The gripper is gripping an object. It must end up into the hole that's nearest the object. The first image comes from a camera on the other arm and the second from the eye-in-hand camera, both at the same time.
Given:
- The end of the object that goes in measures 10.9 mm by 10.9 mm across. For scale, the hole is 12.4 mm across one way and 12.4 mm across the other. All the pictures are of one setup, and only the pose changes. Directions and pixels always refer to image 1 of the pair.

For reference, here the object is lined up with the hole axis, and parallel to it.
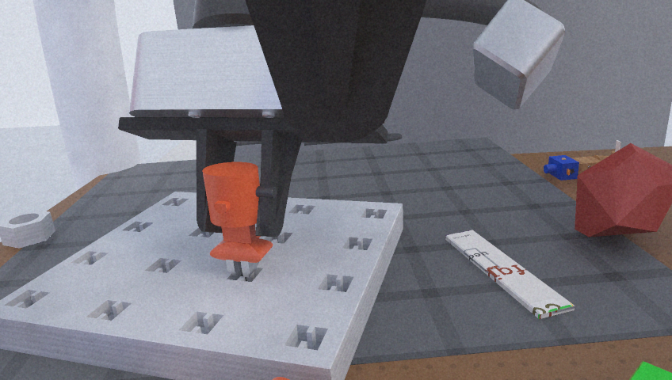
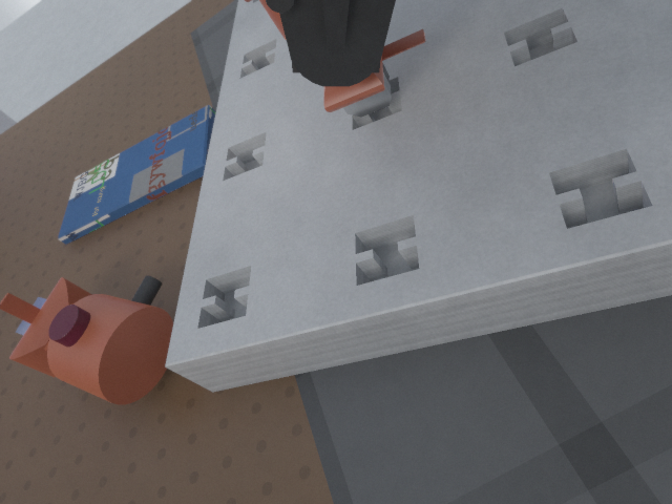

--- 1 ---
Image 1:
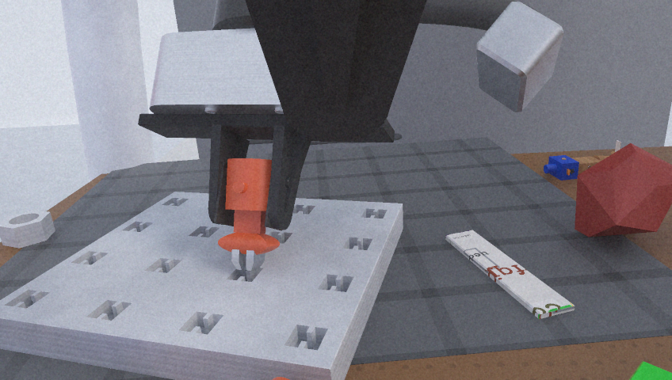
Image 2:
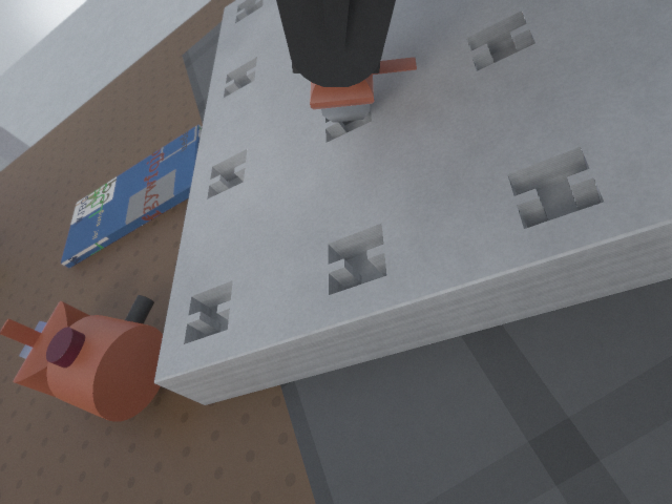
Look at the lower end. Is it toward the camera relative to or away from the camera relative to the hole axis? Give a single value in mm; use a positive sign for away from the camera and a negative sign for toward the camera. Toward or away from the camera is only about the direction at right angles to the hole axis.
0.4
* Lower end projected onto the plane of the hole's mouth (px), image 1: (248, 272)

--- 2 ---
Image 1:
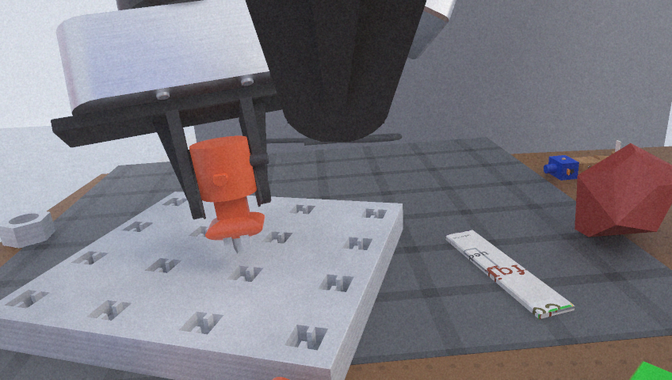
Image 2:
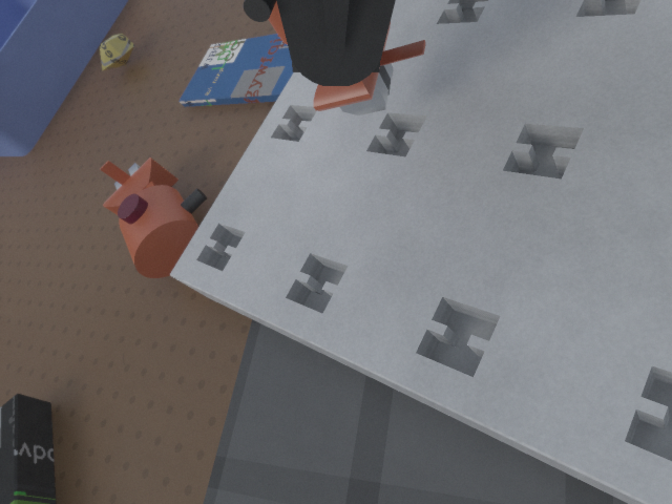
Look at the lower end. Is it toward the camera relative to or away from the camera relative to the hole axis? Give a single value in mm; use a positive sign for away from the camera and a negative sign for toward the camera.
-0.1
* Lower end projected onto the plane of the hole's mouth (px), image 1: (244, 273)

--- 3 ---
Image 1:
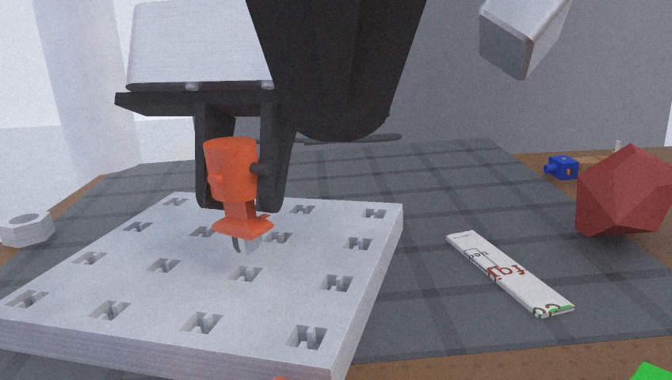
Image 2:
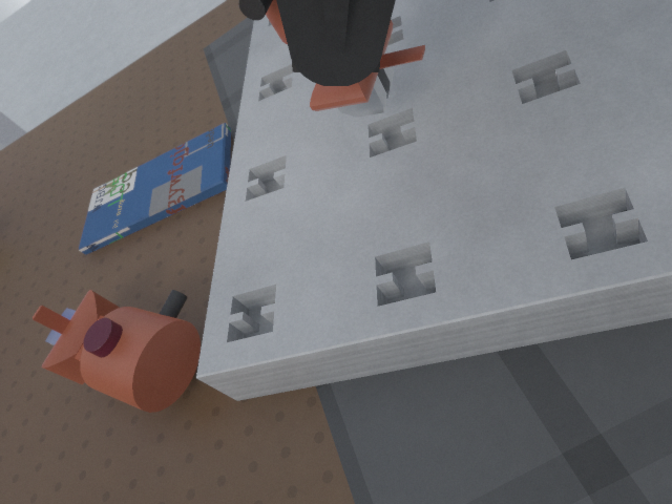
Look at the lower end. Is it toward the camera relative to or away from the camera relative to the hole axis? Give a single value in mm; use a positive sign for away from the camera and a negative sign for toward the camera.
-1.1
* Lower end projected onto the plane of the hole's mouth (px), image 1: (249, 273)
